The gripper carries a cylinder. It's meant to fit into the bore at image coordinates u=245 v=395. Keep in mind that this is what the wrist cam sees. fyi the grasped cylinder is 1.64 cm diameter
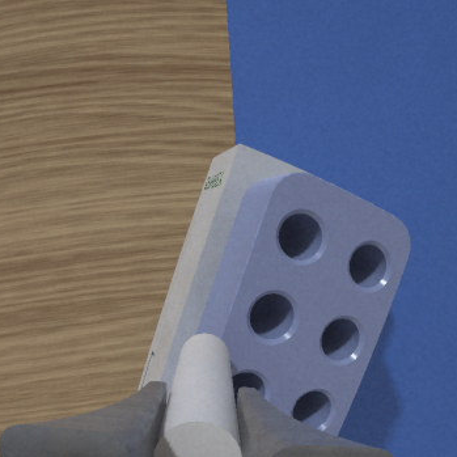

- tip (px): (204, 357)
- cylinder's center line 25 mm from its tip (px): (203, 380)
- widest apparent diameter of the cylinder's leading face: 49 px
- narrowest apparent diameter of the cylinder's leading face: 47 px
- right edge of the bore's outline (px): (266, 393)
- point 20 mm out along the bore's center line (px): (262, 417)
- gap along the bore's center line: 0.6 cm
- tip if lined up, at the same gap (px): (250, 401)
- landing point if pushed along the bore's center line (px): (201, 352)

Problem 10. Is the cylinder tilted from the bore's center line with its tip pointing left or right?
right

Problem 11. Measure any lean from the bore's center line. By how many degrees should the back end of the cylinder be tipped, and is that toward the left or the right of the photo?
13°, toward the right.

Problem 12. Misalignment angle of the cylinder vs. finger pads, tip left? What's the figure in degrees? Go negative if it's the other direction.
0

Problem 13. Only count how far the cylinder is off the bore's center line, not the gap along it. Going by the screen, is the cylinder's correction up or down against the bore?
The correction is down on the screen.

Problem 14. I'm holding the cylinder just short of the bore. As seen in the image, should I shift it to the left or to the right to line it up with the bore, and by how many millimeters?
To the right, 16 mm

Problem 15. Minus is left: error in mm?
-16 mm

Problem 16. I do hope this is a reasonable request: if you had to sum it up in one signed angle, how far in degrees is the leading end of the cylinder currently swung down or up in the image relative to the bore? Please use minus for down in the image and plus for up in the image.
-2°
